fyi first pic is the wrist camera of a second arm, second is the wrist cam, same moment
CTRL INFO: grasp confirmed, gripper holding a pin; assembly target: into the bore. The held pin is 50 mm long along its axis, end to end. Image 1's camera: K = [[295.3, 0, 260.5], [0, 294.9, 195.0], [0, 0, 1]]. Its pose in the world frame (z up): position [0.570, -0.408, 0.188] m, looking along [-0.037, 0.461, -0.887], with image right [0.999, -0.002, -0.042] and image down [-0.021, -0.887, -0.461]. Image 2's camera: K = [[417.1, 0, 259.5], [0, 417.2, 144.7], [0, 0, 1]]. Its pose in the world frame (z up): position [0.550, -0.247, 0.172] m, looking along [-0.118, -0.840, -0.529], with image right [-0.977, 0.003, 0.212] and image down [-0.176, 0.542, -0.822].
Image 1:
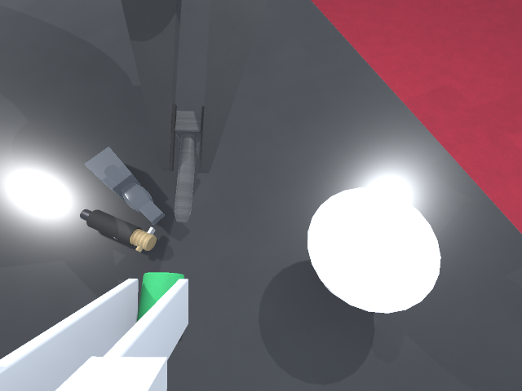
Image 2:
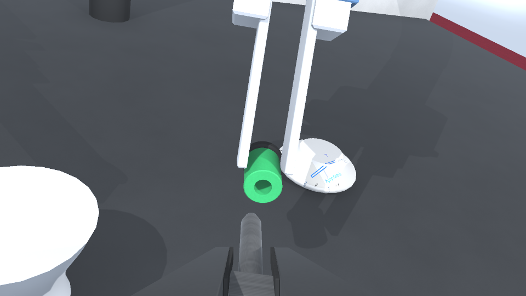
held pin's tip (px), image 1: (181, 221)
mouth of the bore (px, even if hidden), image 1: (164, 274)
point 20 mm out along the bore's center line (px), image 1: (170, 226)
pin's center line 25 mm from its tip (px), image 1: (186, 167)
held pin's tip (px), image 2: (251, 217)
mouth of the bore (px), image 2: (262, 187)
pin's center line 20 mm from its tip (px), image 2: (250, 249)
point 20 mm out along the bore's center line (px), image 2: (263, 216)
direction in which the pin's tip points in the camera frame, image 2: [-0.01, -0.33, 0.95]
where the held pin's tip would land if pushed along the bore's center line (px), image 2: (251, 185)
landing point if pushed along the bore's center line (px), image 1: (176, 274)

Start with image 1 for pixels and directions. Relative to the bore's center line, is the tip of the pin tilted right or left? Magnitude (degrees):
0.9 degrees right

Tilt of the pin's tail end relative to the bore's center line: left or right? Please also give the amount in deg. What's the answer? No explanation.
0.9 degrees left

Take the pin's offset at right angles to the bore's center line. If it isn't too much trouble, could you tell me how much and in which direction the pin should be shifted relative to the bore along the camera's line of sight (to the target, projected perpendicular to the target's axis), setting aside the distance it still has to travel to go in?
2 mm away from the camera

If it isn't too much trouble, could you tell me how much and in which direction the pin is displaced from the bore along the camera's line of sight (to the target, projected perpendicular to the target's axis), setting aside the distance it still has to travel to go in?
2 mm toward the camera

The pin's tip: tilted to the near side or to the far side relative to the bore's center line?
far side

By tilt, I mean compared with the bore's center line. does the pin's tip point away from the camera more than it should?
yes

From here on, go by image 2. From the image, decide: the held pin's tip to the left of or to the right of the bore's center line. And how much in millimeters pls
5 mm left

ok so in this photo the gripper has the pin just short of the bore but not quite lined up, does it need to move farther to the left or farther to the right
farther to the right
